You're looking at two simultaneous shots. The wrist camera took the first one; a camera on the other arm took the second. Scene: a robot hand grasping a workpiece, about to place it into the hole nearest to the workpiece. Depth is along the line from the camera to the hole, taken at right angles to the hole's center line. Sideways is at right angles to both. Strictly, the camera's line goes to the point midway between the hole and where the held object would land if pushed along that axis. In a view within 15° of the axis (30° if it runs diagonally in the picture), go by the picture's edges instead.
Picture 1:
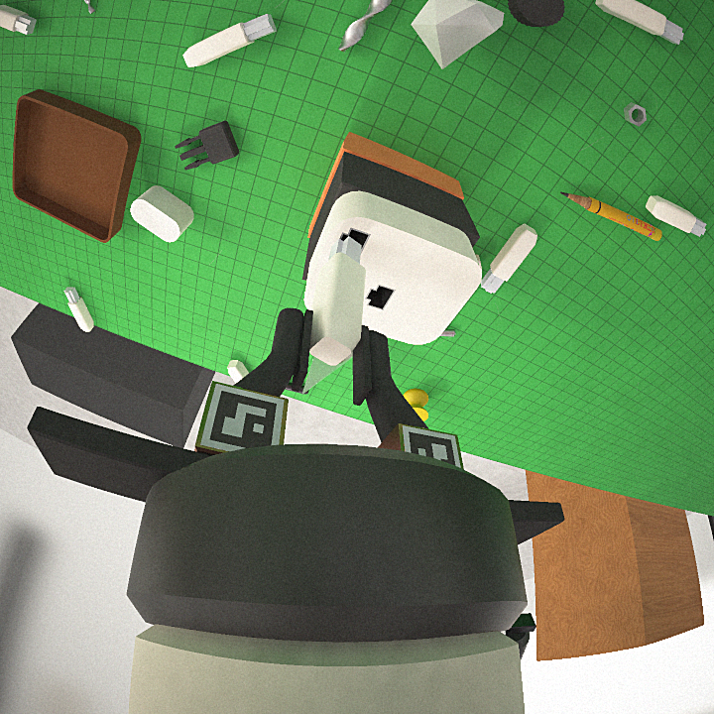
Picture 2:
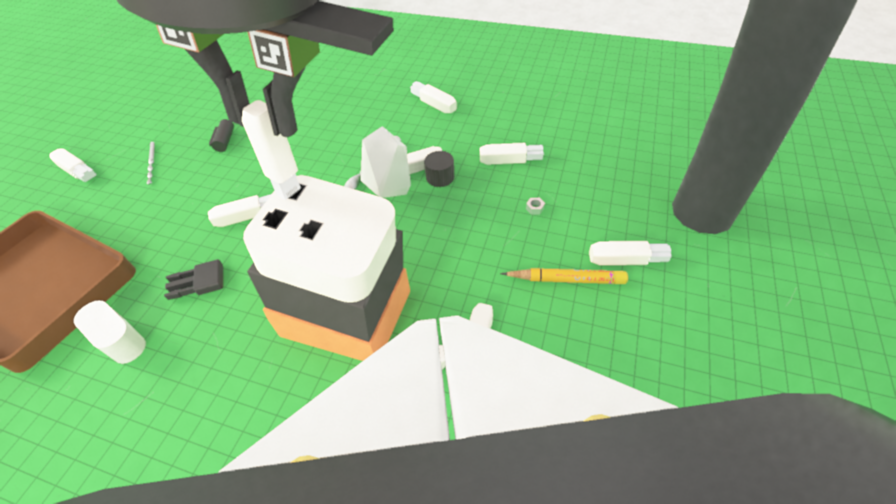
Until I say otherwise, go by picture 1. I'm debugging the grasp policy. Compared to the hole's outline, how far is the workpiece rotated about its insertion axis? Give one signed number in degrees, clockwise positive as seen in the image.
18°

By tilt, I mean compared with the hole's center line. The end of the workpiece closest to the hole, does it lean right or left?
It leans right.

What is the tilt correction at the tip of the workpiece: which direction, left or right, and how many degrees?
Left, 4°

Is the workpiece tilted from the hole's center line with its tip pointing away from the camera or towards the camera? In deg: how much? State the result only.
away, 1°

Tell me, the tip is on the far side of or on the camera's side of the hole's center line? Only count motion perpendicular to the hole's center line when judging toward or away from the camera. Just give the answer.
far side

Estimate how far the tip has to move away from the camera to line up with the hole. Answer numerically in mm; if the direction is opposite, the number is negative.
-1.9
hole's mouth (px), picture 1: [354, 244]
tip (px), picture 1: [346, 249]
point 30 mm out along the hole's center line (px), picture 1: [353, 291]
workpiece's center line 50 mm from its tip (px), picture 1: [332, 337]
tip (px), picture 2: [288, 191]
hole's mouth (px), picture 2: [295, 191]
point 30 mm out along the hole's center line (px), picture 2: [284, 151]
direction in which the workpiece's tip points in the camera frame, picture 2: [0.00, 0.60, 0.80]
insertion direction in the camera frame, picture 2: [-0.07, 0.59, 0.81]
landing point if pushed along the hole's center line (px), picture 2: [289, 193]
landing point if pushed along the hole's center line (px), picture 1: [346, 247]

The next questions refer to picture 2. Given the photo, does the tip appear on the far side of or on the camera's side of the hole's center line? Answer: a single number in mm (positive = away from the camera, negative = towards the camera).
-0.7

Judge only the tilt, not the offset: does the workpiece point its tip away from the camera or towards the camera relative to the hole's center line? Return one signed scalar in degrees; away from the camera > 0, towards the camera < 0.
-2

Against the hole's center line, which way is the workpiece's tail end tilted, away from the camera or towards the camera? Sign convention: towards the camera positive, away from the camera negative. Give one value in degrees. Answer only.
-2

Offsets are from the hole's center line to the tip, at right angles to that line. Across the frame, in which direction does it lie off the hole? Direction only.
left

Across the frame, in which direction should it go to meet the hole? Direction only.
right
